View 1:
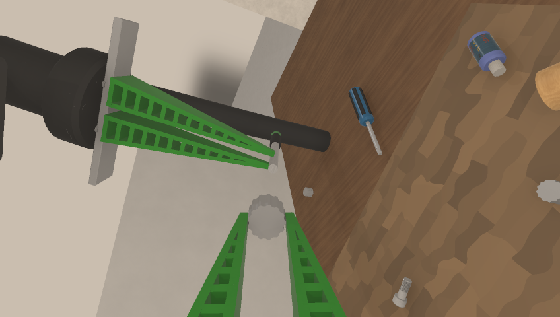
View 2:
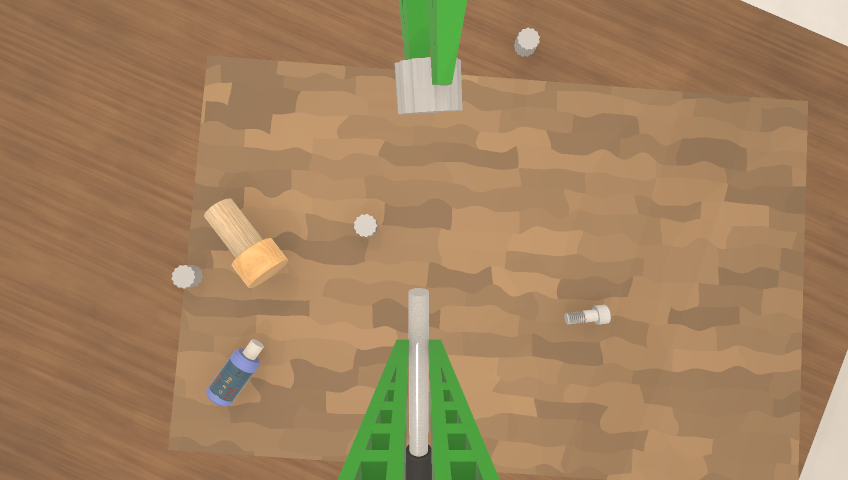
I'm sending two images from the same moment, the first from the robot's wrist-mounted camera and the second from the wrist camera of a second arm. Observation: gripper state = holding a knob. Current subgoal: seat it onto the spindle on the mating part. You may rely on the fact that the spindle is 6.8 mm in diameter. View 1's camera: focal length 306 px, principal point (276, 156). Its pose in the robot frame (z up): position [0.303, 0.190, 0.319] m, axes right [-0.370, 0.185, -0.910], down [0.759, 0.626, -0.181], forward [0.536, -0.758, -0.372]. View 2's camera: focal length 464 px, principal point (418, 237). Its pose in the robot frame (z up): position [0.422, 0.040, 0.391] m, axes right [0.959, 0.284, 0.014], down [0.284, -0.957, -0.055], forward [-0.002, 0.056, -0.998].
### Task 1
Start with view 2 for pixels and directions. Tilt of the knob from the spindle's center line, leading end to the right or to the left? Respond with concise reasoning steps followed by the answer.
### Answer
Leading end at (430, 112)
10 mm back along its center line: (428, 76)
If it were straight, that would be at (430, 76)
The difference has a component of 2.0 px to the left
At about 3.47 px/mm, that's 2.0 / 3.47 = 0.6 mm
Its rear end leans asin(0.6 / 10) = 3° that way, so its leading end points to the right
=> Right
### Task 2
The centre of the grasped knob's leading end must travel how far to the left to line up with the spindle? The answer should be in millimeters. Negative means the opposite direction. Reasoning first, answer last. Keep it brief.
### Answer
Leading end at (430, 112), spindle at (418, 291)
Gap along the axis ≈ 56.7 mm
Pushed straight on, it lands at (428, 292)
Its miss has a component of 10.2 px to the right
Scale that way ≈ 3.06 px/mm
Offset = 10.2 / 3.06 = 3.3 mm
=> +3.3
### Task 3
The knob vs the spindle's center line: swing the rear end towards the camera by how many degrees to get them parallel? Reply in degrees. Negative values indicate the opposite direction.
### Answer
+2
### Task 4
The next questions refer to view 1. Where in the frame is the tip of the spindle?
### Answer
(273, 168)
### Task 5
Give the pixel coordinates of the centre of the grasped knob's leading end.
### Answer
(266, 210)
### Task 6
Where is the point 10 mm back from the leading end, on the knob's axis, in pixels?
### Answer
(266, 219)
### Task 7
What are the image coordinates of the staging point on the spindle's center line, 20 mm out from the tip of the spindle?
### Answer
(272, 179)
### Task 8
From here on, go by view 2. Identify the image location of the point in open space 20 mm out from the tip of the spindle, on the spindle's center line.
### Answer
(418, 232)
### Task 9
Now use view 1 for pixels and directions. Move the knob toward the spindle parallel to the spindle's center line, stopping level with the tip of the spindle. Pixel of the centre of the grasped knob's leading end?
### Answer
(270, 172)
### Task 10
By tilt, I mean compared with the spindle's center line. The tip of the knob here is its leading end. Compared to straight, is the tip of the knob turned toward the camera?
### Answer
No
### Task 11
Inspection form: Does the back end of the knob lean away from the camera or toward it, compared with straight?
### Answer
The back end leans 3° toward the camera.
